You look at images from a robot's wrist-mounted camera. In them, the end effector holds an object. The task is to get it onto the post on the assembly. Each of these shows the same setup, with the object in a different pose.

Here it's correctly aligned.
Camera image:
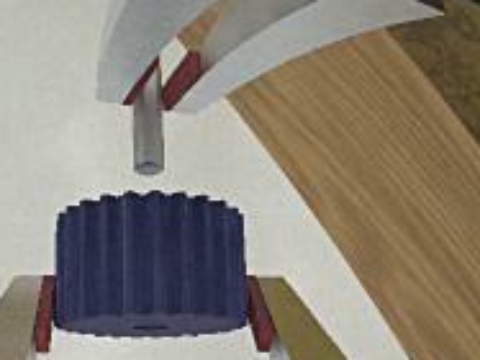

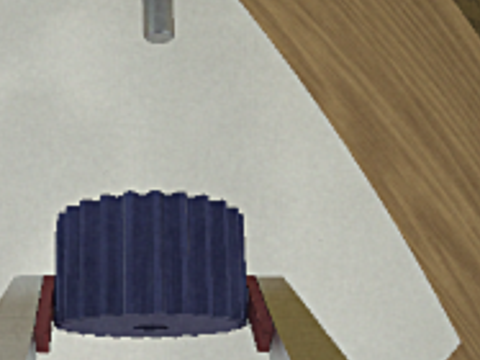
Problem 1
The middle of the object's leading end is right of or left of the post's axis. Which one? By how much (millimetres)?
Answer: 2.7 mm left
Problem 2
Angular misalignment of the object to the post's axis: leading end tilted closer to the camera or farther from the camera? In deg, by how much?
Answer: 10.4° farther
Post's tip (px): (159, 38)

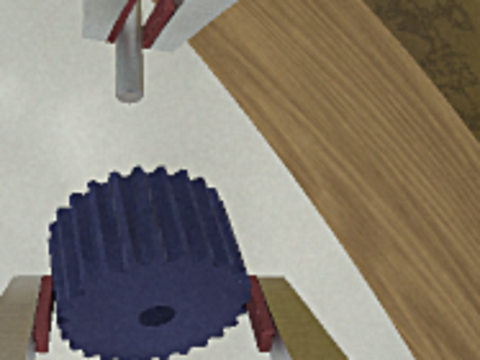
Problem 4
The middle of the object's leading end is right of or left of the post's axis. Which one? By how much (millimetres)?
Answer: 1.1 mm right
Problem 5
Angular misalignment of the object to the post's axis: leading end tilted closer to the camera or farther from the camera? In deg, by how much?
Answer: 23.3° farther
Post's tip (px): (129, 97)
